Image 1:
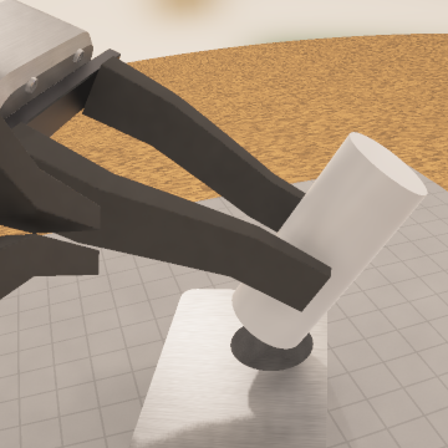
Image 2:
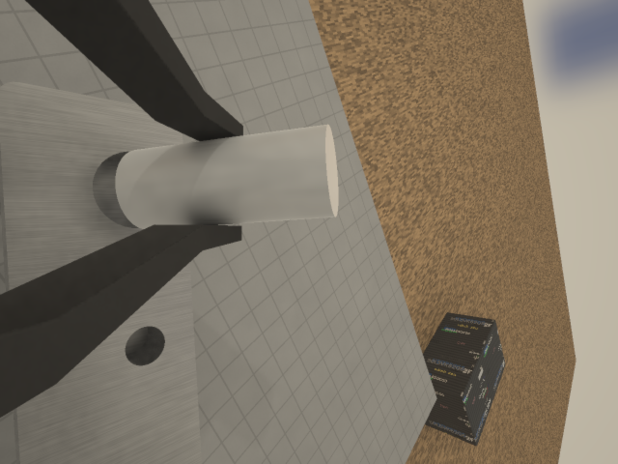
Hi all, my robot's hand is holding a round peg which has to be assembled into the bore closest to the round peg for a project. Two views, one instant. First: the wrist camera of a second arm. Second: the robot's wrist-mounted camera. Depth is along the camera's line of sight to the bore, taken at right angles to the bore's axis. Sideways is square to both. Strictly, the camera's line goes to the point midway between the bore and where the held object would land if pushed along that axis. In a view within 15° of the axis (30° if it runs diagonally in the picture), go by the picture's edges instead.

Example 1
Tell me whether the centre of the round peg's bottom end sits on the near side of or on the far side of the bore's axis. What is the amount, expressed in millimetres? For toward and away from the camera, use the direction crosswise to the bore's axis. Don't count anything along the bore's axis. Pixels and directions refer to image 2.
1.7 mm to the near side
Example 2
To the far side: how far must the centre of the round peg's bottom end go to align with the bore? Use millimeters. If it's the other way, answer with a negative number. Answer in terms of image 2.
1.7
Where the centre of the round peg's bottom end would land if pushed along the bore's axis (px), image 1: (268, 345)
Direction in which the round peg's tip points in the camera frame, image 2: [-0.97, 0.06, 0.23]
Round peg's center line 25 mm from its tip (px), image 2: (205, 184)
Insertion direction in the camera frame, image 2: [-0.68, 0.03, 0.73]
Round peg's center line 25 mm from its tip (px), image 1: (306, 267)
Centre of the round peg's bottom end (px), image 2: (145, 190)
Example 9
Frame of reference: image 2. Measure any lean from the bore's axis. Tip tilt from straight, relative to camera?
32.2° toward the camera.
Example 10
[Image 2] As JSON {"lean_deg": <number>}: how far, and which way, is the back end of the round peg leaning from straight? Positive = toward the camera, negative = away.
{"lean_deg": -32.2}
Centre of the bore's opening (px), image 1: (271, 343)
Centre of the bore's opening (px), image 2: (136, 189)
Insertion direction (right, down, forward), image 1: [0.10, 0.80, 0.58]
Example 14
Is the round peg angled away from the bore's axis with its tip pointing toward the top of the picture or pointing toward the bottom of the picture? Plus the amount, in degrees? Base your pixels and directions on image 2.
10.9° up
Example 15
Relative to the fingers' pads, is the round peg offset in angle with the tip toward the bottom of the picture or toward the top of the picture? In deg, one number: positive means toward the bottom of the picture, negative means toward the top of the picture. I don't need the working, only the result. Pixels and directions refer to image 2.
4.1
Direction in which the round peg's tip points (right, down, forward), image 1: [-0.46, 0.66, 0.60]
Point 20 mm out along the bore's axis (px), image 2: (154, 183)
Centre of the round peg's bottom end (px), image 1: (267, 316)
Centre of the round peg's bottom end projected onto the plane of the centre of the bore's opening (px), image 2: (133, 193)
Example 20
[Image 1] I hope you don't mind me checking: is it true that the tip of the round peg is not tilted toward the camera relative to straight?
Yes
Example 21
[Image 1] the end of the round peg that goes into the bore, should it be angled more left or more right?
right
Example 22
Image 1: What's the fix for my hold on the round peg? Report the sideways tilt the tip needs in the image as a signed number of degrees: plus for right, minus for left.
33.7°
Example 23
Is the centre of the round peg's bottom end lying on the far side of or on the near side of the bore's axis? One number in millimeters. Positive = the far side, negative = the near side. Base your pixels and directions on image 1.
-1.6
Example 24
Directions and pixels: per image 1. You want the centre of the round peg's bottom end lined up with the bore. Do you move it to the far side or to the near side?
Far side
